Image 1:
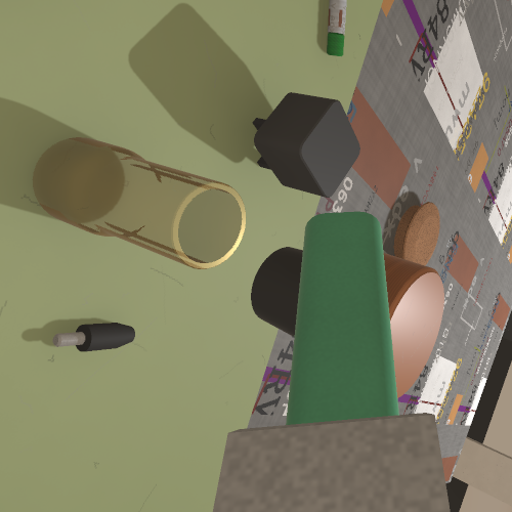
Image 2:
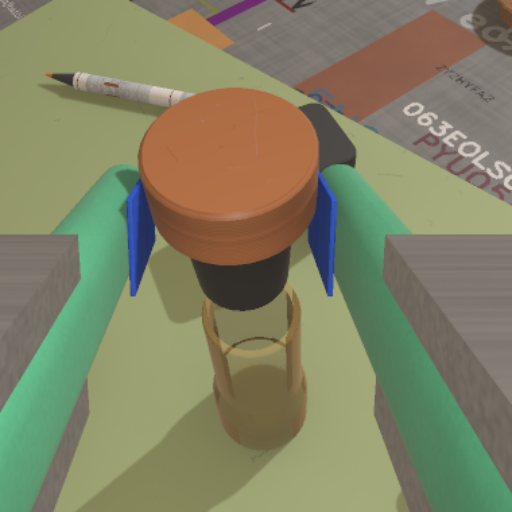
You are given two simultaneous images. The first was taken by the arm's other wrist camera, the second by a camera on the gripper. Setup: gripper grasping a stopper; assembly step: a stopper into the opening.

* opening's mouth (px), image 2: (250,311)
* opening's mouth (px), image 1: (212,226)
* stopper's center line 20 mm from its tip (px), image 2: (236,222)
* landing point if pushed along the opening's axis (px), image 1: (183,246)
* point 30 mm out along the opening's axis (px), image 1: (277,249)
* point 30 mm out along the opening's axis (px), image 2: (244,257)
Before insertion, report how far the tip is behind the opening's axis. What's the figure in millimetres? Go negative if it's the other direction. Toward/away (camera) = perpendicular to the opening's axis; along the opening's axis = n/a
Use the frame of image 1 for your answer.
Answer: -7.7
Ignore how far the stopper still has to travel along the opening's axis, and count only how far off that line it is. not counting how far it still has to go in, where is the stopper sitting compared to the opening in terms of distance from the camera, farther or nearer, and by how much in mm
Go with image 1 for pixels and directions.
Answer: nearer, 7.7 mm
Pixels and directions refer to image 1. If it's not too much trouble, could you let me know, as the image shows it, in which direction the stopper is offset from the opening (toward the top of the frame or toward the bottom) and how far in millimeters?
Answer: Toward the bottom of the frame, 9.6 mm
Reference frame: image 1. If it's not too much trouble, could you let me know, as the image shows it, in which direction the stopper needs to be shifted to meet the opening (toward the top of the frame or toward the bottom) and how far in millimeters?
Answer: Toward the top of the frame, 9.6 mm
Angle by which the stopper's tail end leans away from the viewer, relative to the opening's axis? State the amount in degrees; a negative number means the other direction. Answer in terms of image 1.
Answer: 0
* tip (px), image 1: (280,284)
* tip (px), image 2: (243,270)
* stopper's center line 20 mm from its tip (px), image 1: (335,305)
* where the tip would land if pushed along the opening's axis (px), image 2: (252,347)
